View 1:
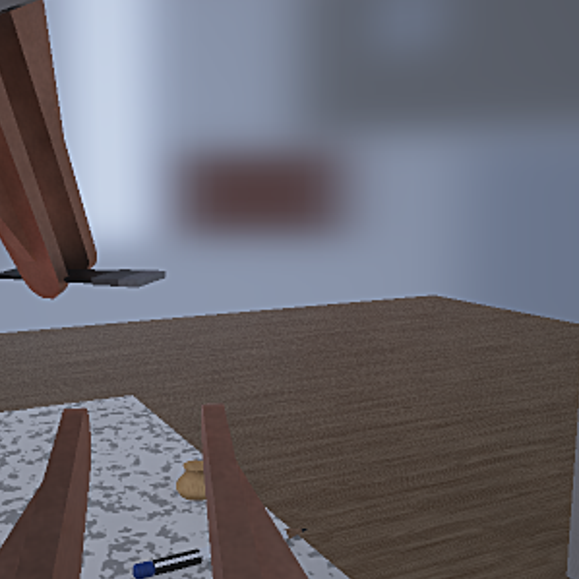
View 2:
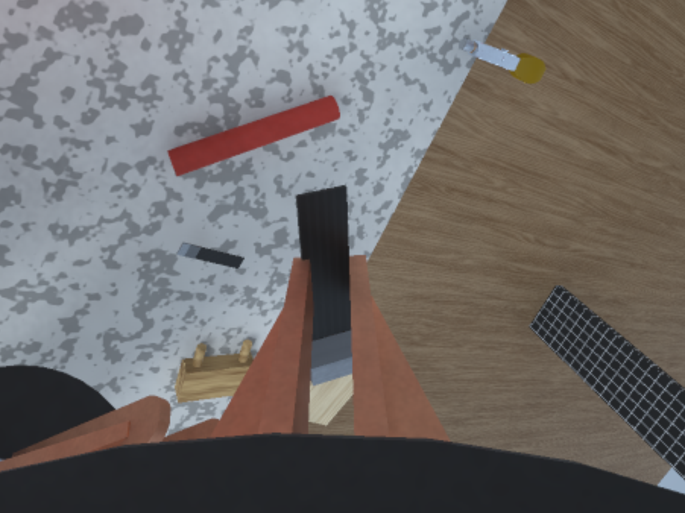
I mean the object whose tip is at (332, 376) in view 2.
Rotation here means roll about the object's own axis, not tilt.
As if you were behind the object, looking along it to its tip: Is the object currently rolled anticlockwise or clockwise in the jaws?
anticlockwise
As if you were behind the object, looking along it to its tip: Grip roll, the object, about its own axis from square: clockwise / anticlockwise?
anticlockwise
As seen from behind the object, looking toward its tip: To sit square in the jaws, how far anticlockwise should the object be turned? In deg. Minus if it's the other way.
-19
